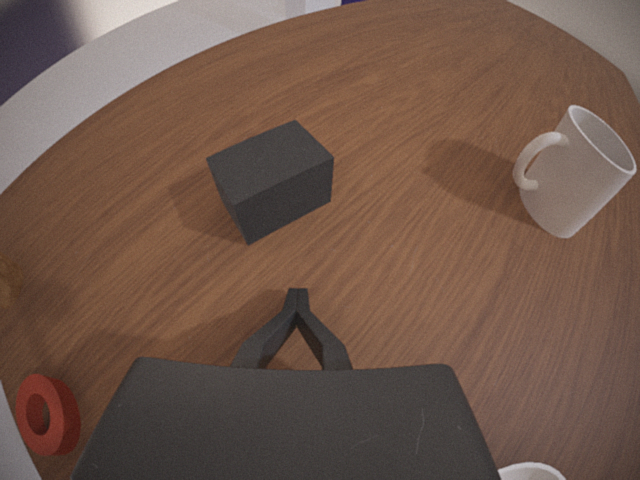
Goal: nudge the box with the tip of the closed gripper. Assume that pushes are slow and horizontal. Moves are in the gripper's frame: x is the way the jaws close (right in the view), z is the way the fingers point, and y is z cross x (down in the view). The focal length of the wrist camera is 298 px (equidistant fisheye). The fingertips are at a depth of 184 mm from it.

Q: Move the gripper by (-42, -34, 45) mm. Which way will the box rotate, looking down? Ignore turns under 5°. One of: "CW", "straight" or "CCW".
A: CW
